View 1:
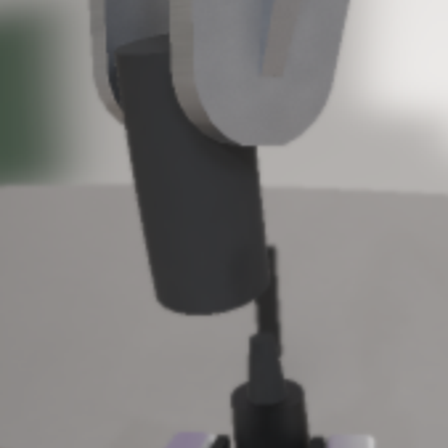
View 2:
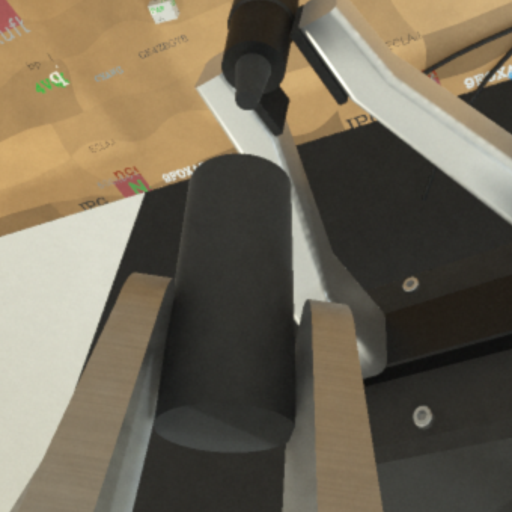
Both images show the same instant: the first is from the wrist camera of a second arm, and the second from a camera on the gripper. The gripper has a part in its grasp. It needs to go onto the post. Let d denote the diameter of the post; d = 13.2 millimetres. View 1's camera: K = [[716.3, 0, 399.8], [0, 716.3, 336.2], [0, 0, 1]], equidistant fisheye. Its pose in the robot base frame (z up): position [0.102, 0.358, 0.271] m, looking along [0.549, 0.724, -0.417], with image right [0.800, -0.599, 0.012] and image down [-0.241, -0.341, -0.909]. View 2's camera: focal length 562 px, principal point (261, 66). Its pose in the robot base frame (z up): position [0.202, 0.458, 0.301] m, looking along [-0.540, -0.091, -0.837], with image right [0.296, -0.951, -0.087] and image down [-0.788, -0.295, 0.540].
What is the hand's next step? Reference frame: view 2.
Tilt the part's tail end 5° to the left and 7° nearer to the camera, pivoting on its leading end. Shift the part 1.6 mm to the left and 8.5 mm nearer to the camera. Then slide it straight on.
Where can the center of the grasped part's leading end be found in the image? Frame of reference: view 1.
(213, 286)
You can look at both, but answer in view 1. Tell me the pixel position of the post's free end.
(262, 337)
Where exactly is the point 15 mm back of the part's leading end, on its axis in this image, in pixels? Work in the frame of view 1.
(197, 185)
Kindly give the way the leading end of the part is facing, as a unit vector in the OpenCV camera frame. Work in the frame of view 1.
[0.01, 0.84, 0.54]
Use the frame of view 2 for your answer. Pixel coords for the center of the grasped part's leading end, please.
(240, 185)
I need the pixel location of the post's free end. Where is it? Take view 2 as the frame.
(246, 101)
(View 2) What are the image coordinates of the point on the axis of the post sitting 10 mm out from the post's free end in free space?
(239, 140)
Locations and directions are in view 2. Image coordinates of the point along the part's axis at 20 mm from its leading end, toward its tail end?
(232, 307)
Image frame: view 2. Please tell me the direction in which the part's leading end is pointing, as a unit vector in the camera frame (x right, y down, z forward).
[0.02, -0.65, 0.76]
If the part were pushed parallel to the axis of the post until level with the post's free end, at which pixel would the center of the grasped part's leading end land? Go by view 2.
(248, 140)
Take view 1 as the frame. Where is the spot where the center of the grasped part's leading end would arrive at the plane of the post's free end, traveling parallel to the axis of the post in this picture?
(220, 357)
